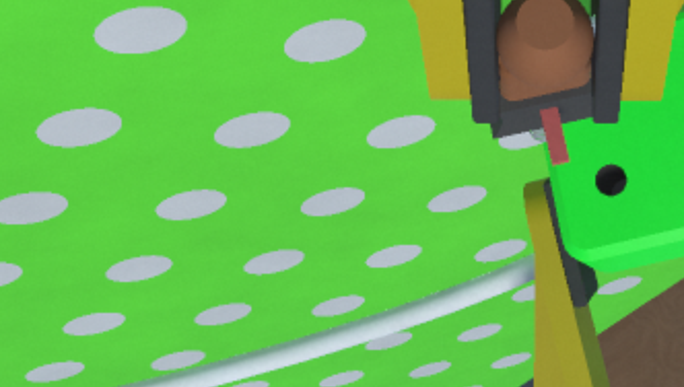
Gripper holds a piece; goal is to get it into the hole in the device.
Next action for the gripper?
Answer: Swing the piece's rear end 13° left and 3° up in the image, pivoting on its leading end. Move the piece 2 mm right and 1 mm down in the image. Then push it straight in.
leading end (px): (544, 126)
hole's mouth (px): (611, 180)
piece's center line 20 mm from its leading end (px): (544, 93)
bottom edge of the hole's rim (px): (611, 196)
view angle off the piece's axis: 9°
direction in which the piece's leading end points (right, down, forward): [0.01, 0.22, 0.98]
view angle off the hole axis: 14°
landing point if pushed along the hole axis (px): (594, 169)
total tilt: 13°
